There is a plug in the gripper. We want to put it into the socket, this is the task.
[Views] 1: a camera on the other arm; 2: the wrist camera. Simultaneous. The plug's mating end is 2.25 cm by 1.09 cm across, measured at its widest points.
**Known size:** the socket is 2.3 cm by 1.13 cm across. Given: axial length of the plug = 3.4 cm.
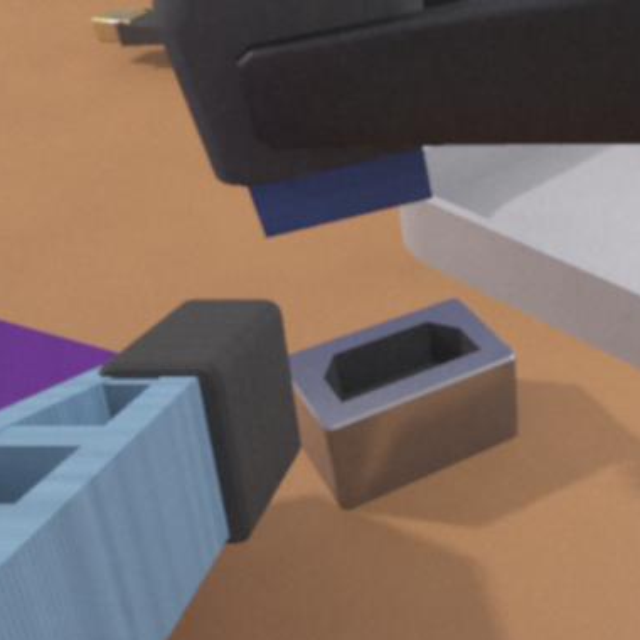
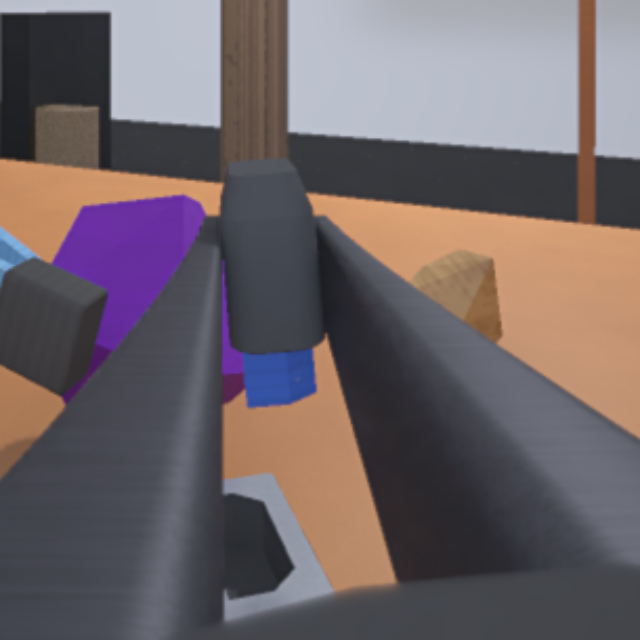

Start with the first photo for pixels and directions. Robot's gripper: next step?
Tilt the plug's back end 4.9 deg right and 5.3 deg away from the camera, pivoting on its lower end. Turn it 14.1 deg counterclockwise, as seen from its back end. Move the plug 4 mm right and 5 mm toward the camera. Then slide it straight in.
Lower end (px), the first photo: (344, 198)
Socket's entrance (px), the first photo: (397, 355)
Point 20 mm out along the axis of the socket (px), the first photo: (380, 239)
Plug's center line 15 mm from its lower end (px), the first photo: (315, 94)
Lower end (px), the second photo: (278, 376)
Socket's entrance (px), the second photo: (244, 538)
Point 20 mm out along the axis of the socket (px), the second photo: (244, 412)
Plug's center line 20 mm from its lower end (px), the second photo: (267, 251)
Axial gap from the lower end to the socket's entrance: 24 mm
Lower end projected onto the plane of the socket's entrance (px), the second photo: (277, 524)
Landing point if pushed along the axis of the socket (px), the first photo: (368, 340)

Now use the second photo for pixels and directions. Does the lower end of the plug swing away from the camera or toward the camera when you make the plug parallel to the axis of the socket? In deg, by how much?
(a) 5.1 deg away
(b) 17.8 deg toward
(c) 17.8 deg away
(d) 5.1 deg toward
a
